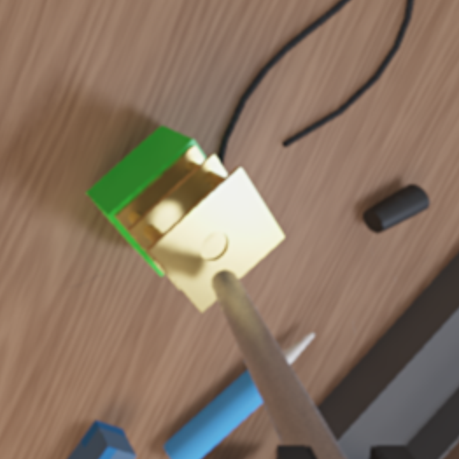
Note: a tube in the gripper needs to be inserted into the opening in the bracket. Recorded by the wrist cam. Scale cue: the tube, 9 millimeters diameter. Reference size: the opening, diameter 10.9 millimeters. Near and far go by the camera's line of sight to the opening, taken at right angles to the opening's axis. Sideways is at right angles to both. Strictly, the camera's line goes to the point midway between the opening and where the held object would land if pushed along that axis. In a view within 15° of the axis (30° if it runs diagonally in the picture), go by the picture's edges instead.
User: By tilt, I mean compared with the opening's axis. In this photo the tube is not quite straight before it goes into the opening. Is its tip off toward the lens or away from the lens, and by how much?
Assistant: Away from the lens, 22°
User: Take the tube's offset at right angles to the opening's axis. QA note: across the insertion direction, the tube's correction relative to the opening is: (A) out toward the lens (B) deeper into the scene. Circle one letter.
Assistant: A
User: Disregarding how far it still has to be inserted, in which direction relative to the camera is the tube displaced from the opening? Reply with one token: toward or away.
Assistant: away
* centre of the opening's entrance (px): (215, 246)
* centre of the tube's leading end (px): (224, 282)
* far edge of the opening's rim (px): (224, 254)
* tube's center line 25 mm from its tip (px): (241, 315)
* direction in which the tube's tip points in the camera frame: [0.00, -0.24, 0.97]
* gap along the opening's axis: 8.0 mm
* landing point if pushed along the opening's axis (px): (211, 271)
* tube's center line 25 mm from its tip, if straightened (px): (271, 322)
